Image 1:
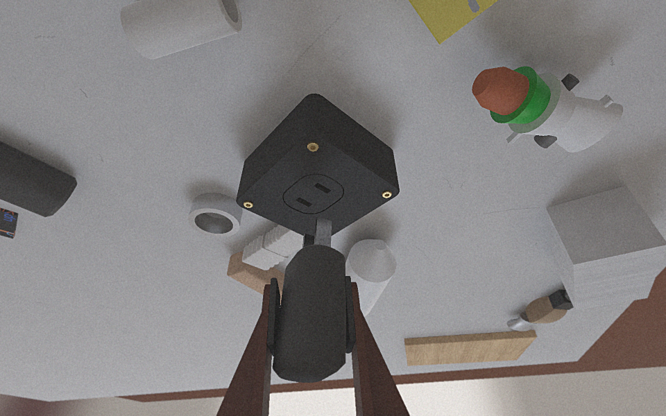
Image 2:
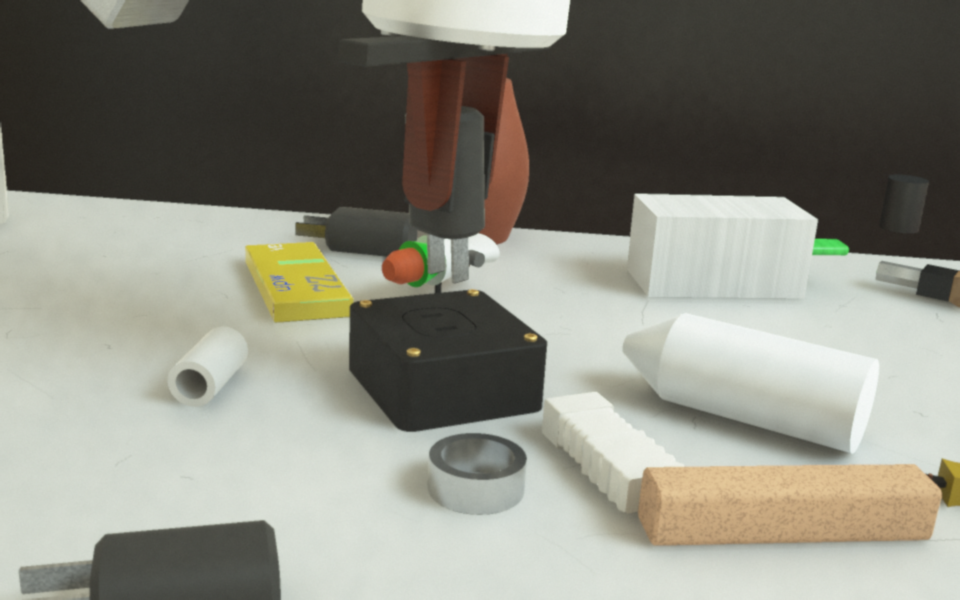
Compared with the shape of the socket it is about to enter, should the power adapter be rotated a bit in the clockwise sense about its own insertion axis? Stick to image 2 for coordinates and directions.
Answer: Yes

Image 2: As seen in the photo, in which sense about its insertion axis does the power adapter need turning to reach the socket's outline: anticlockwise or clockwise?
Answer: clockwise

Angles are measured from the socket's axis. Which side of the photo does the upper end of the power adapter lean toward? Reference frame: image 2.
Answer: The left.

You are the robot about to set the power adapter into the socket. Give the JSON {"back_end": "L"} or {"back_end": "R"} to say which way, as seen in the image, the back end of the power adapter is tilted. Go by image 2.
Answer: {"back_end": "L"}

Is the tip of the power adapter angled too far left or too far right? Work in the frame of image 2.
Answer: Too far right

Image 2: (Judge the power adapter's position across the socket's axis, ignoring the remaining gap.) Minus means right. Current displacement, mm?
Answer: -3 mm

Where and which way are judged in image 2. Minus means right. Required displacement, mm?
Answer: 3 mm

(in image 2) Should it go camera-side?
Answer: Yes.

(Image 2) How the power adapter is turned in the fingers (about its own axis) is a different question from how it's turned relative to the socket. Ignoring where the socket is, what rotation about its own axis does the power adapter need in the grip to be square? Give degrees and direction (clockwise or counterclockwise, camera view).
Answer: 24° counterclockwise
